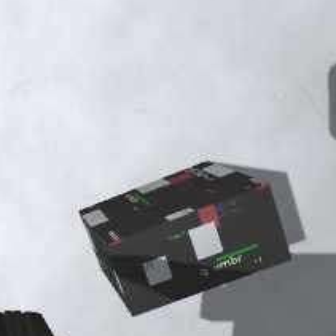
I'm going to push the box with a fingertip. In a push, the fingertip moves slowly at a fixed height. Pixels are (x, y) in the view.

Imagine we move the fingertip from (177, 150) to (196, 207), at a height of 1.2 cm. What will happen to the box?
It slides, and turns clockwise by about 30° (seen from above).
